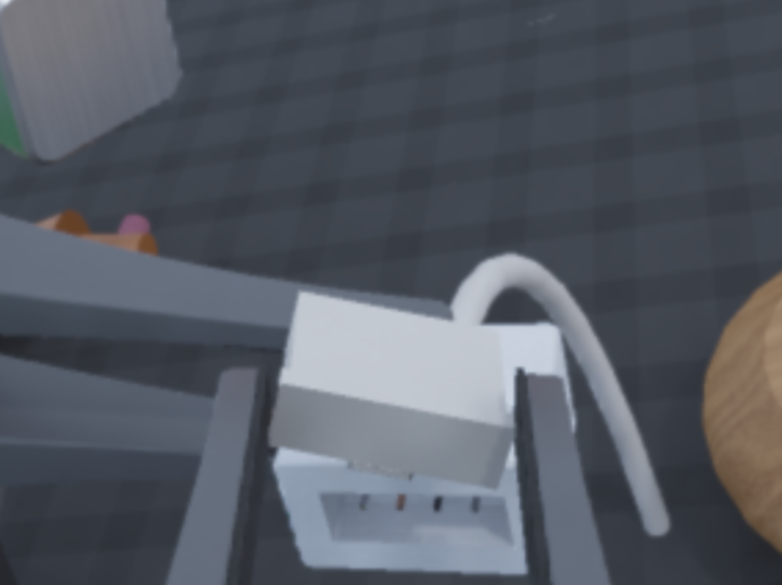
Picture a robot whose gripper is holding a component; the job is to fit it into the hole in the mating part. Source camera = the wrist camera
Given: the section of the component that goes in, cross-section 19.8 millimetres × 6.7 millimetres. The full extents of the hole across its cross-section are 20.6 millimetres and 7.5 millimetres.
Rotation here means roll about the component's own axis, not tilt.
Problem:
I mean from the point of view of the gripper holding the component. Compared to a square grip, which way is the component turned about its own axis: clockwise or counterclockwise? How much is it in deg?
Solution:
13 degrees clockwise

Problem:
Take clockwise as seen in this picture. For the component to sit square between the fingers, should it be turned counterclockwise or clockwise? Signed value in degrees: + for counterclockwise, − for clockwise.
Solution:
+13

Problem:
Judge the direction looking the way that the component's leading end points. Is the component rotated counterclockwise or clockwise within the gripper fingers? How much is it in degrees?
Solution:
13 degrees clockwise
